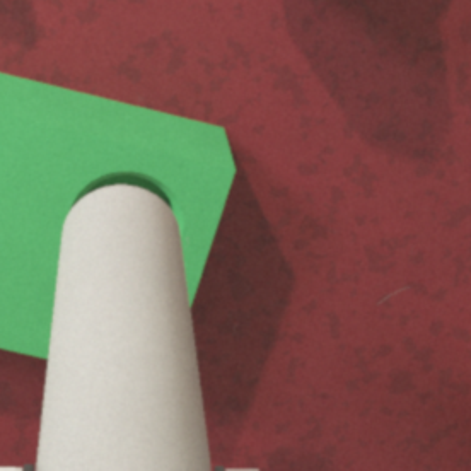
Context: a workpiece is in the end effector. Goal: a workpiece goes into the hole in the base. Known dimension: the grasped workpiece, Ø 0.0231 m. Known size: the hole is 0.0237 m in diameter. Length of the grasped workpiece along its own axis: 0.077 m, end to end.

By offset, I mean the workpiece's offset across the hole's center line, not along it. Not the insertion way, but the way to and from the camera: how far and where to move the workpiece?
18 mm farther from the camera
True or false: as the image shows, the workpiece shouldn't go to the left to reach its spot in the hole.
True
